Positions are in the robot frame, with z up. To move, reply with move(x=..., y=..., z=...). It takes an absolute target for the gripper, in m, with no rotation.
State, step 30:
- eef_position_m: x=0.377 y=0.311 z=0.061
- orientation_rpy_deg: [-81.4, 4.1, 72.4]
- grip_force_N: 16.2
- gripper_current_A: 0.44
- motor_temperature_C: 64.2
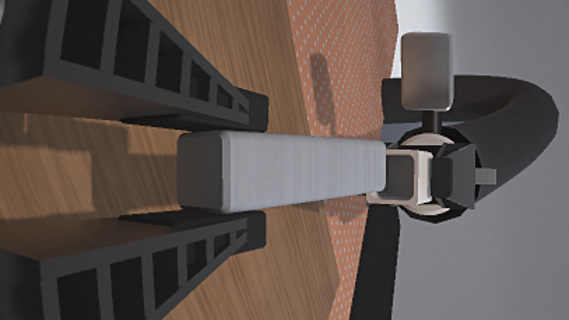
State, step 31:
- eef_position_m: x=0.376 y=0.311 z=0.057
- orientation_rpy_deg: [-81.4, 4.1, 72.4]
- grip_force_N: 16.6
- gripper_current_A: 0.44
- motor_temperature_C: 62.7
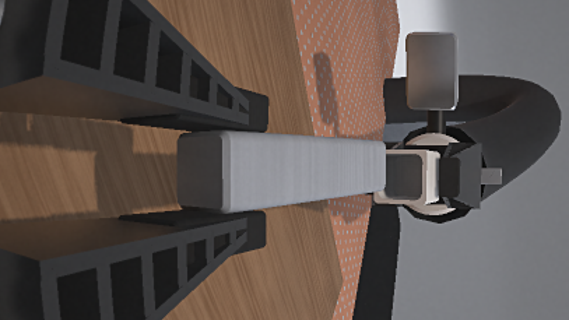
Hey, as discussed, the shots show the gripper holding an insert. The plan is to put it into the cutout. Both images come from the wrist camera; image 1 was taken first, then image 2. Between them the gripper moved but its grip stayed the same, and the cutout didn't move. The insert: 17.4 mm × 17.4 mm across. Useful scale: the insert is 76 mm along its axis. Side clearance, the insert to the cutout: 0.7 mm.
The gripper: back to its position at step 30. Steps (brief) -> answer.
Now at x=0.376 y=0.311 z=0.057
Move by x=0.001 y=0.000 z=0.004
x: 0.376 + 0.001 = 0.377
y: 0.311 + 0.000 = 0.311
z: 0.057 + 0.004 = 0.061
So: move(x=0.377, y=0.311, z=0.061)
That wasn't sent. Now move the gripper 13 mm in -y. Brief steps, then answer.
Now at x=0.376 y=0.311 z=0.057
Move by x=0.000 y=-0.013 z=0.000
x: 0.376 + 0.000 = 0.376
y: 0.311 - 0.013 = 0.298
z: 0.057 + 0.000 = 0.057
So: move(x=0.376, y=0.298, z=0.057)
